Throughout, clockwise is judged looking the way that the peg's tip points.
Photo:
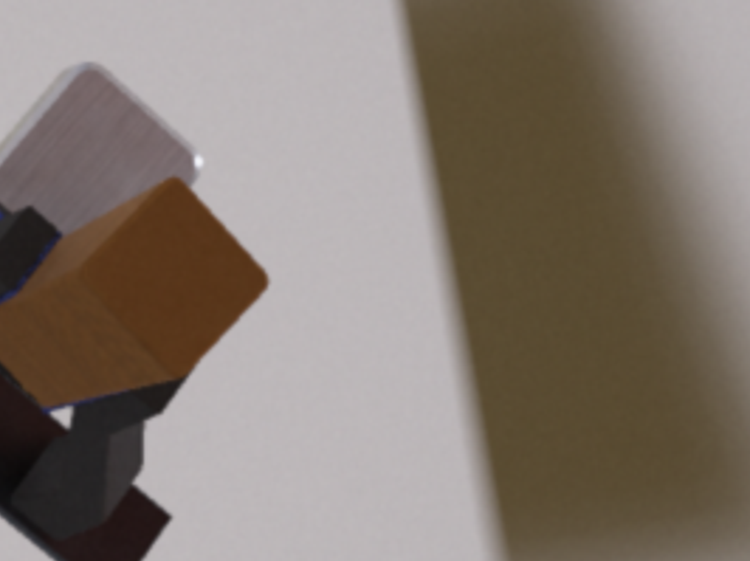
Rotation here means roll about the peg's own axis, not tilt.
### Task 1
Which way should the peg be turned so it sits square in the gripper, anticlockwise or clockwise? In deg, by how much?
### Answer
7° clockwise
